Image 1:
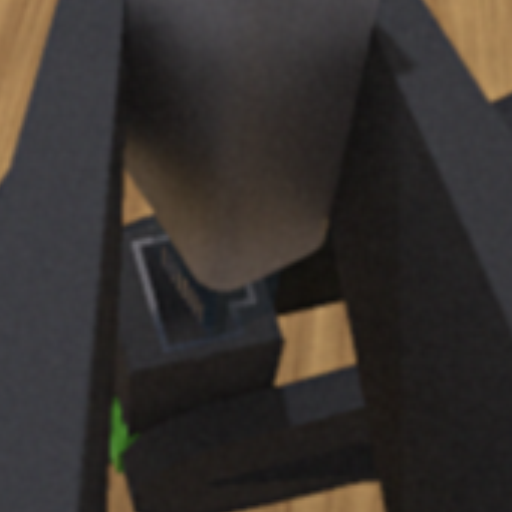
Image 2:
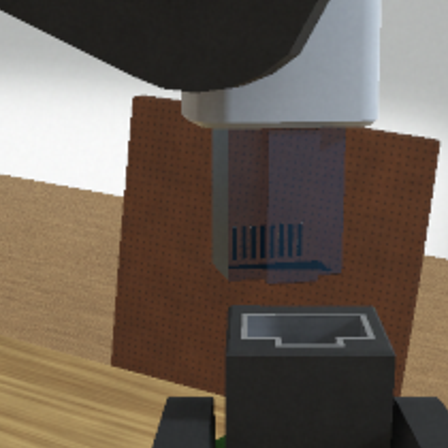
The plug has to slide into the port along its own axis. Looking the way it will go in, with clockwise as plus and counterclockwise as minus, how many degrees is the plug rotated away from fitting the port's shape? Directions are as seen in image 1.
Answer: -15°
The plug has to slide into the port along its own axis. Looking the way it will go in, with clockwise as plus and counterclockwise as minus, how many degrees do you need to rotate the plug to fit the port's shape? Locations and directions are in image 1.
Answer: +15°
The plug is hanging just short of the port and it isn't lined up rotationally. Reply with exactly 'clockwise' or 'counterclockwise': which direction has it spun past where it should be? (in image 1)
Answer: counterclockwise
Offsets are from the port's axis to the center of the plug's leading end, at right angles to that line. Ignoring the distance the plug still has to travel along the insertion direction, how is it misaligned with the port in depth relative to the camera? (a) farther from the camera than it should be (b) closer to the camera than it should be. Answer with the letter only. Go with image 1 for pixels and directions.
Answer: b
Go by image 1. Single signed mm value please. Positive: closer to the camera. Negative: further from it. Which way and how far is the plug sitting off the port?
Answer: 3
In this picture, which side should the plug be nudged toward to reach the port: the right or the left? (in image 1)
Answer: It should be nudged toward the left.
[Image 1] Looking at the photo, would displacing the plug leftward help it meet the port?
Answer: Yes
